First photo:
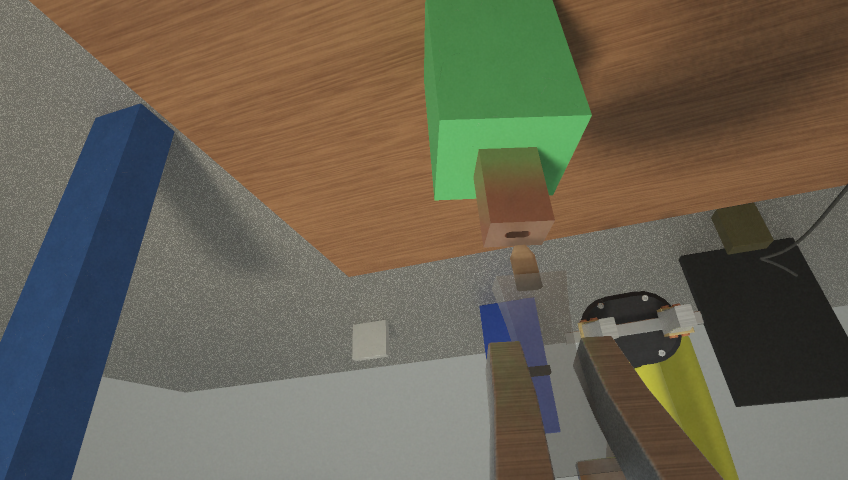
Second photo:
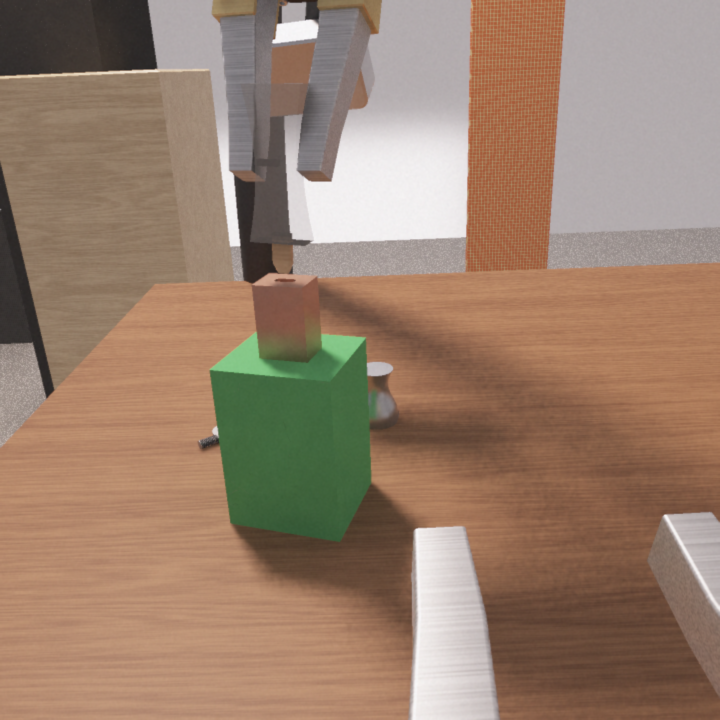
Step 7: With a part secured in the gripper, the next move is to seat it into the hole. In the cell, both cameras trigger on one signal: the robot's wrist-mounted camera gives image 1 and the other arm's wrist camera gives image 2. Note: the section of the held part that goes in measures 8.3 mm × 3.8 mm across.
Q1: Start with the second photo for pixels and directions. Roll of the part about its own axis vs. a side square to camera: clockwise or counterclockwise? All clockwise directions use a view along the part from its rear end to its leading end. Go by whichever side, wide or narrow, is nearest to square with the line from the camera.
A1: Clockwise

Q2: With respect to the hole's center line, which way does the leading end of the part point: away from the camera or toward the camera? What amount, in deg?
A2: Toward, 0.2°

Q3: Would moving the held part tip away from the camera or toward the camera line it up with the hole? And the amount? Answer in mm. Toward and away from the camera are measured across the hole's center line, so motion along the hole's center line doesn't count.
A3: Away, 1.9 mm

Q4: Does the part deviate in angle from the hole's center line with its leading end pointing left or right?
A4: Left

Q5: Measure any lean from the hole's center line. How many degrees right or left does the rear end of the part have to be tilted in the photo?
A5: 2.4° left.

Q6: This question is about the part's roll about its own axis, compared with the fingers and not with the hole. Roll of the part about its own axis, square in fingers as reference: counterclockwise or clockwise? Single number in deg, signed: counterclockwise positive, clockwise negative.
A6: 0.0
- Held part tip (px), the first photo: [519, 246]
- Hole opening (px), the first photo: [517, 234]
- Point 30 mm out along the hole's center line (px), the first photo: [534, 319]
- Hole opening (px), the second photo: [285, 280]
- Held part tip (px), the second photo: [283, 272]
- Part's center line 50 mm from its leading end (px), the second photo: [277, 138]
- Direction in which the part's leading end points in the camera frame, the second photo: [0.00, 0.92, 0.38]
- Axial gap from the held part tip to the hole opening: 3.6 mm
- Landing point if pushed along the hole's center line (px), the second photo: [284, 281]
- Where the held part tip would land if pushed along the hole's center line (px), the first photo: [518, 237]
